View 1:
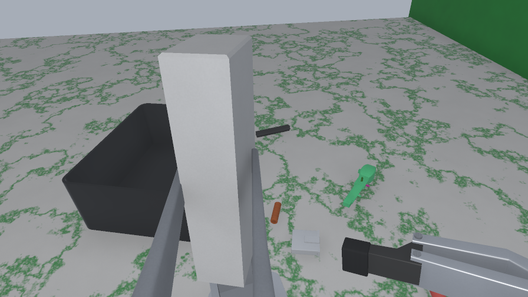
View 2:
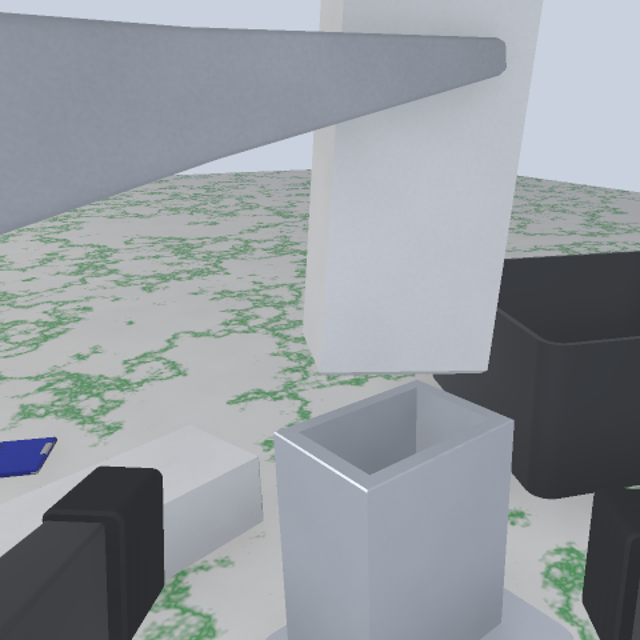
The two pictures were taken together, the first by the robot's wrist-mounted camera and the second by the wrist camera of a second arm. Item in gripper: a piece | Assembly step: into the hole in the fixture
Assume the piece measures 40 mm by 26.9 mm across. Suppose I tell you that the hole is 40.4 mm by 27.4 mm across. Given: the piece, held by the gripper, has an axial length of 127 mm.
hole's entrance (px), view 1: (237, 274)
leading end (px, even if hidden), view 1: (230, 257)
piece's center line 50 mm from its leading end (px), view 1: (224, 192)
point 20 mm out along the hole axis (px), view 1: (234, 255)
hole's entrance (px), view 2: (396, 425)
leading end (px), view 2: (391, 355)
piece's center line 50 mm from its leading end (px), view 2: (412, 146)
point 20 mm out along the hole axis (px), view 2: (396, 351)
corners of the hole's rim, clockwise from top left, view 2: (298, 432), (416, 387), (489, 418), (369, 475)
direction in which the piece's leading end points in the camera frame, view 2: [-0.10, 0.94, 0.31]
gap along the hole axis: 18.0 mm
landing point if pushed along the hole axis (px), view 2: (391, 420)
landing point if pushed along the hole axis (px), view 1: (232, 274)
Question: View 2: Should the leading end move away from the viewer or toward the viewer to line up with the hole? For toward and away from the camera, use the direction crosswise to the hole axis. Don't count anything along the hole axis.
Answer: toward
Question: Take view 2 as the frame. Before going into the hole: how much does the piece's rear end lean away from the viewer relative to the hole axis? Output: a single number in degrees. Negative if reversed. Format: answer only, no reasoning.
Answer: +1
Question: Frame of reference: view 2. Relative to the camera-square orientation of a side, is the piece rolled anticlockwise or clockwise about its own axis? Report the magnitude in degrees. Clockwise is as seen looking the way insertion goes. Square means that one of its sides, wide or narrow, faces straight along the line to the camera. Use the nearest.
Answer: anticlockwise, 17°
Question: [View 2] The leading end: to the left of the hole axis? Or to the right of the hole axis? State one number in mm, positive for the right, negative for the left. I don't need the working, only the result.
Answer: -1.3
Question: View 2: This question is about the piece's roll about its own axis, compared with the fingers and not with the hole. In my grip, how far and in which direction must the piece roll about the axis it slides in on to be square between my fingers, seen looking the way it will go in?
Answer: 12° counterclockwise
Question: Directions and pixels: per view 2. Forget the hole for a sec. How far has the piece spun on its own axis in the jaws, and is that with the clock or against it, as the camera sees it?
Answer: 12 degrees with the clock
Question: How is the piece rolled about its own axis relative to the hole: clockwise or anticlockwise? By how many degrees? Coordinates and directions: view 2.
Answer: clockwise, 27°
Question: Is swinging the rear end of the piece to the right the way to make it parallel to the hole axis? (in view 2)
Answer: no
